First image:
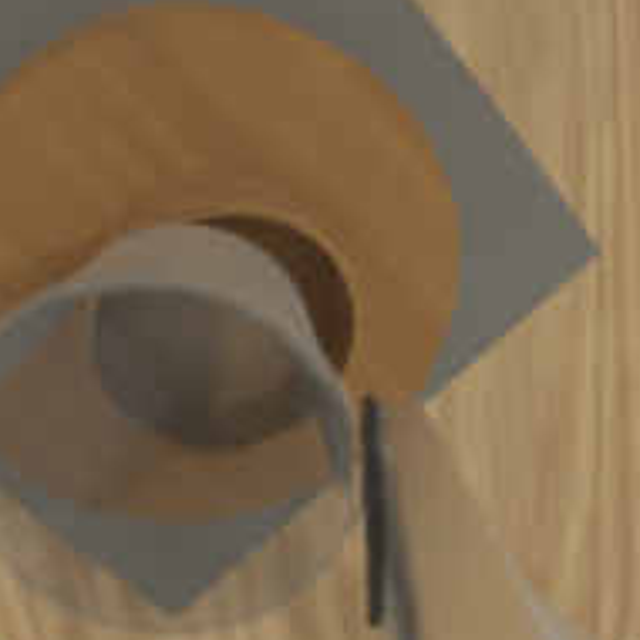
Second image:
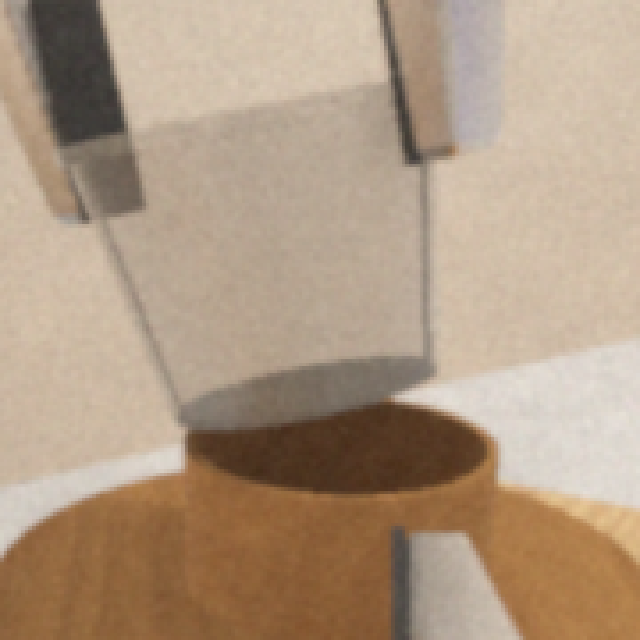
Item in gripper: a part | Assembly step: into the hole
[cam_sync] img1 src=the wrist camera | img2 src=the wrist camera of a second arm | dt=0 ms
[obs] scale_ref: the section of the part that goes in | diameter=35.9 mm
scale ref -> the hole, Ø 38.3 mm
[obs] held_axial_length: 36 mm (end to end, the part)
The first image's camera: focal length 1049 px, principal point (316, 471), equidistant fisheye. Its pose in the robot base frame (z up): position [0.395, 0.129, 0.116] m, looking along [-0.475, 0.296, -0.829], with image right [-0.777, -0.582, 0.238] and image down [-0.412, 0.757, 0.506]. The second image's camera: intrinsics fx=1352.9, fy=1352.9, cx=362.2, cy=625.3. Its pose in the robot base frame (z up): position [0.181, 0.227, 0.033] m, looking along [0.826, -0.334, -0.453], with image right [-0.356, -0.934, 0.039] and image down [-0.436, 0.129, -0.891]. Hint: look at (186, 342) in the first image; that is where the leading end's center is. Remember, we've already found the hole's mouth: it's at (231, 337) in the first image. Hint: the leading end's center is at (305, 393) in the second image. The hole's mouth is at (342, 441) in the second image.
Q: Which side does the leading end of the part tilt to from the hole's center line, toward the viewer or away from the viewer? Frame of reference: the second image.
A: Toward
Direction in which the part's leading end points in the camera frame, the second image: [0.18, 0.92, 0.34]
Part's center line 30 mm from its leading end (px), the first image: (155, 452)
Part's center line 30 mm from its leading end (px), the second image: (258, 159)

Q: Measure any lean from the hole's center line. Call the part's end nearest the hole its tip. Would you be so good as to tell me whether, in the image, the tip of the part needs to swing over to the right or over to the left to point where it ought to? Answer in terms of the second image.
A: It needs to swing 12.7° over to the left.
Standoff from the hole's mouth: 4.6 mm
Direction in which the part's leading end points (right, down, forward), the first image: [0.01, -0.54, 0.84]

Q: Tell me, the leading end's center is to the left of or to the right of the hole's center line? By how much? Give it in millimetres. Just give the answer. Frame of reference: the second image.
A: Left, 5.0 mm
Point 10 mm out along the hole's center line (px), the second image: (344, 367)
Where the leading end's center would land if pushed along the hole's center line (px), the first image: (182, 330)
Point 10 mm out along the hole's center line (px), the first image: (242, 365)

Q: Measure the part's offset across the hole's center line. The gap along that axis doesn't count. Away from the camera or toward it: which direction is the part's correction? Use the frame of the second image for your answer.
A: Toward the camera.

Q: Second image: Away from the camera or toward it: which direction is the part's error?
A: Away from the camera.
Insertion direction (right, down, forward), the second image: [-0.04, 0.89, 0.45]
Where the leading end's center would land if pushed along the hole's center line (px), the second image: (305, 426)
